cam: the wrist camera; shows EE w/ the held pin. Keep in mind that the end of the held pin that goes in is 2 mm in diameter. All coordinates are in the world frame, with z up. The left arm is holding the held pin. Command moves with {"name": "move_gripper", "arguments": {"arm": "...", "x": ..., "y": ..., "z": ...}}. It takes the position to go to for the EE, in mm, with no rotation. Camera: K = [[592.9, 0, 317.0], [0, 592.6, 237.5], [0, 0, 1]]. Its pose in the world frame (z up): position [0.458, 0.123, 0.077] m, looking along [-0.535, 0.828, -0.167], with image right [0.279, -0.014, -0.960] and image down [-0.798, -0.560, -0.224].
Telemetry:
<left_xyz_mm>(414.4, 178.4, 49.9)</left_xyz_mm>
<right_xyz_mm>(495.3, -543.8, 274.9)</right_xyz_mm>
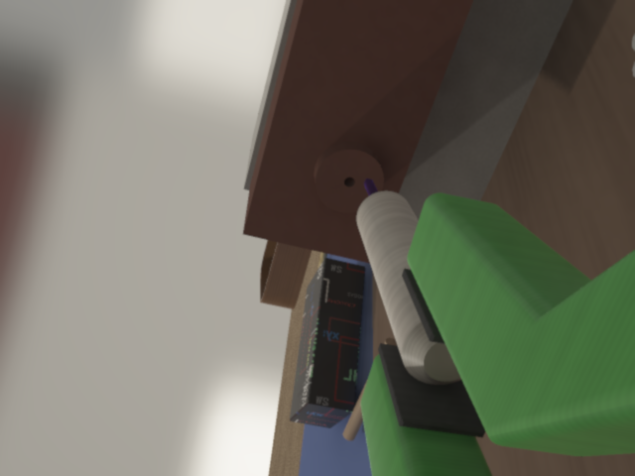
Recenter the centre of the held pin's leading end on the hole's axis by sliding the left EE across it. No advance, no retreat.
{"name": "move_gripper", "arguments": {"arm": "left", "x": 406.3, "y": 177.7, "z": 49.7}}
